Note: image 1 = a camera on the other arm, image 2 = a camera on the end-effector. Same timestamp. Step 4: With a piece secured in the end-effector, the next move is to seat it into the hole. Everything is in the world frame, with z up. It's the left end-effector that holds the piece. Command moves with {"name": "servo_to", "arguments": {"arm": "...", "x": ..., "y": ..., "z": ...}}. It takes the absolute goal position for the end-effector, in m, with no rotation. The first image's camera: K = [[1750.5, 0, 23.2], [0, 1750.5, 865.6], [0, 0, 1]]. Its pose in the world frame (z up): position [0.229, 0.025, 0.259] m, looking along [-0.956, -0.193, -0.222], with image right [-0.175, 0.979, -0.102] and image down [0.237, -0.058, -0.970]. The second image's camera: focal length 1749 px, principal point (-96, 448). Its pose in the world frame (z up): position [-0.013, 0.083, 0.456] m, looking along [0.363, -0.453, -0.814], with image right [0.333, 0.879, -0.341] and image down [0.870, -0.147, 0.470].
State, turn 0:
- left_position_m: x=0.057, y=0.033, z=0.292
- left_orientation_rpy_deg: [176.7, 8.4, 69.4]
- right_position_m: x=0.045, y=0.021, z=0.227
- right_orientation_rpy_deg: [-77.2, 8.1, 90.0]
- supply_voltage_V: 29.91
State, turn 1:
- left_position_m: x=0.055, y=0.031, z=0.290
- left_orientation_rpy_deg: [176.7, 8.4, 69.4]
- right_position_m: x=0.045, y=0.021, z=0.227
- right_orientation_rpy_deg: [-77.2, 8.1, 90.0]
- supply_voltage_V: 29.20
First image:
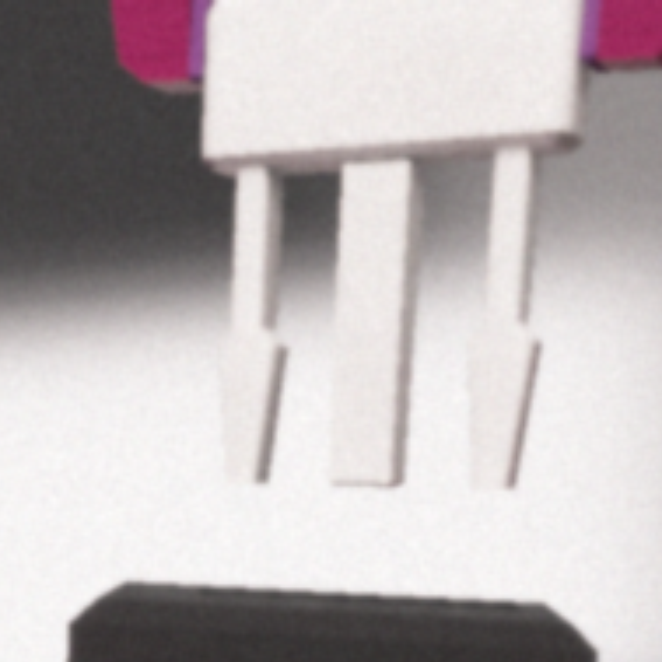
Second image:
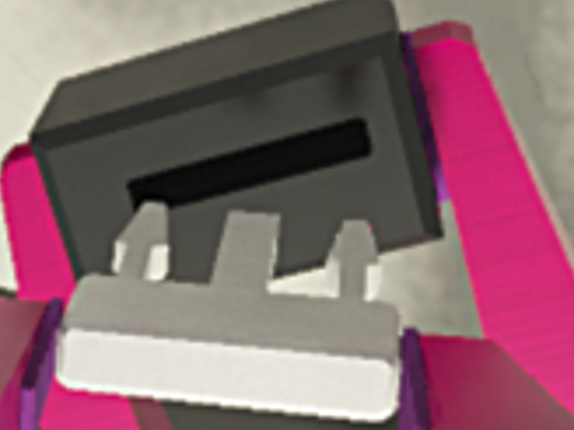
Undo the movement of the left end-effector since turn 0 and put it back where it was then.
{"name": "servo_to", "arguments": {"arm": "left", "x": 0.057, "y": 0.033, "z": 0.292}}
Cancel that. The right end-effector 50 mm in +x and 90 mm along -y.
{"name": "servo_to", "arguments": {"arm": "right", "x": 0.095, "y": -0.069, "z": 0.227}}
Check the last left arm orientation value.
[176.7, 8.4, 69.4]
